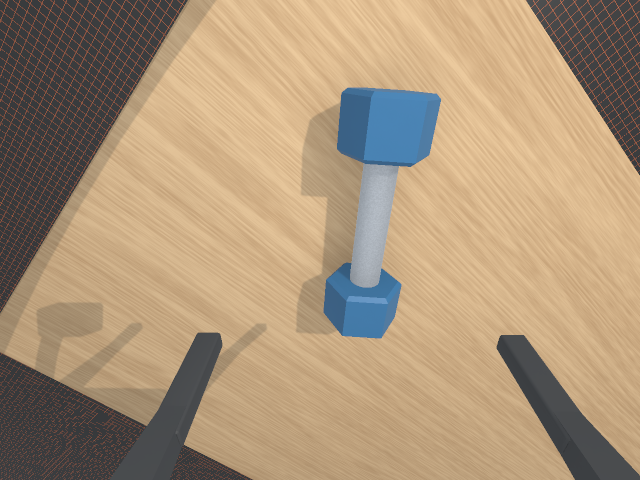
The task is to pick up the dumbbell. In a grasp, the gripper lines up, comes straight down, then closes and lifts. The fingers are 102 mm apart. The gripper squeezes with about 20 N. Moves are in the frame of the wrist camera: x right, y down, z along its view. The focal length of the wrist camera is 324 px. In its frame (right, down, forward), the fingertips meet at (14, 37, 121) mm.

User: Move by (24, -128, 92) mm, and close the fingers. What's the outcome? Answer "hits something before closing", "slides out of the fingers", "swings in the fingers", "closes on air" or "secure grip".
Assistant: swings in the fingers

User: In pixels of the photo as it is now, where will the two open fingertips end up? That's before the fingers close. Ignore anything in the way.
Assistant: (299, 102) and (456, 100)
